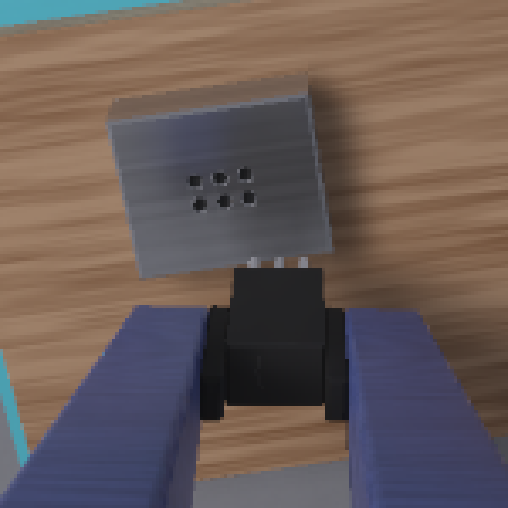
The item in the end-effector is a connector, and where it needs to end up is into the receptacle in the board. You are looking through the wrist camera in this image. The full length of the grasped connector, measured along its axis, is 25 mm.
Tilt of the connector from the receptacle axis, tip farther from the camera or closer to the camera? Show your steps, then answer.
If it were straight, the connector would be seen about 25° from end-on
It's seen about 21° from end-on
Its tail end leans 25 - 21 = 4° closer to the camera, so its tip points farther from the camera
Final answer: farther

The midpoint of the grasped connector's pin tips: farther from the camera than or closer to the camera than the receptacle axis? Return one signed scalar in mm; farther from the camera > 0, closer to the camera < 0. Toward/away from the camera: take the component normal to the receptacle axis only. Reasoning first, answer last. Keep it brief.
Tip at [279, 273], receptacle at [222, 190]
Gap along the axis ≈ 2.5 mm
Pushed straight in, it lands at [279, 263]
Its miss has a component of 70.2 px farther from the camera
Scale that way ≈ 8.92 px/mm
Offset = 70.2 / 8.92 = 7.9 mm
Final answer: 7.9

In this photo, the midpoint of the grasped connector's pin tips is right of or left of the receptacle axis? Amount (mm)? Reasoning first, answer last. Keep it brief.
Tip at [279, 273], receptacle at [222, 190]
Gap along the axis ≈ 2.5 mm
Pushed straight in, it lands at [279, 263]
Its miss has a component of 60.2 px right
Scale that way ≈ 9.79 px/mm
Offset = 60.2 / 9.79 = 6.1 mm
Final answer: right, 6.1 mm
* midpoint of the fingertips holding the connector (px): [277, 325]
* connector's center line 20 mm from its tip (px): [276, 353]
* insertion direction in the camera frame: [-0.07, -0.42, 0.91]
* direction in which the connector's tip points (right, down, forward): [-0.06, -0.35, 0.94]
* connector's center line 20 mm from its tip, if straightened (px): [279, 368]
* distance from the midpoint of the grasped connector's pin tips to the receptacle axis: 10.0 mm
